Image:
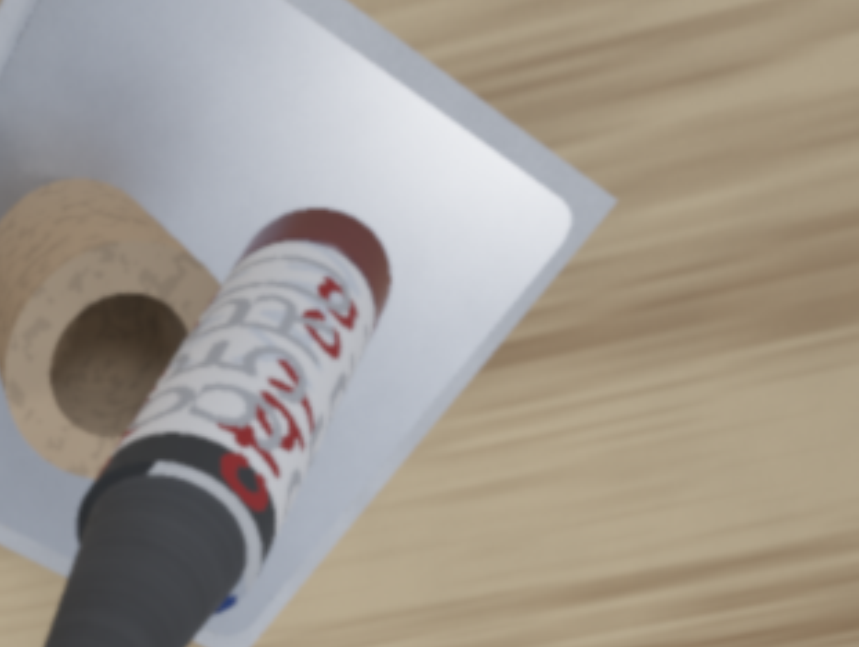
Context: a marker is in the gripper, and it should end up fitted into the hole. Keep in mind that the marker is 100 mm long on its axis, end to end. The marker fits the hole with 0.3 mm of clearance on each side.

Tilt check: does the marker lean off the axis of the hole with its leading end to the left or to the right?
right
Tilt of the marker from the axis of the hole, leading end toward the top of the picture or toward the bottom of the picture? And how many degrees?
15° up
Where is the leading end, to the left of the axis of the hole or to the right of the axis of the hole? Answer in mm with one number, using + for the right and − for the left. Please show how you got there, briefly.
Leading end at [312, 281], hole at [120, 367]
Gap along the axis ≈ 7.2 mm
Pushed straight in, it lands at [295, 268]
Its miss has a component of 158.0 px to the right
Scale that way ≈ 7.51 px/mm
Offset = 158.0 / 7.51 = 21.0 mm
=> 21.0
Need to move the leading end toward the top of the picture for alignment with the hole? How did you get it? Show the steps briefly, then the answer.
Leading end at [312, 281], hole at [120, 367]
Gap along the axis ≈ 7.2 mm
Pushed straight in, it lands at [295, 268]
Its miss has a component of 100.4 px toward the top of the picture
Scale that way ≈ 8.02 px/mm
Offset = 100.4 / 8.02 = 12.5 mm
=> no
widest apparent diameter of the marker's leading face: 140 px
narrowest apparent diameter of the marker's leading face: 131 px
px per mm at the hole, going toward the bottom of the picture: 7.6
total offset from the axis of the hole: 24.5 mm
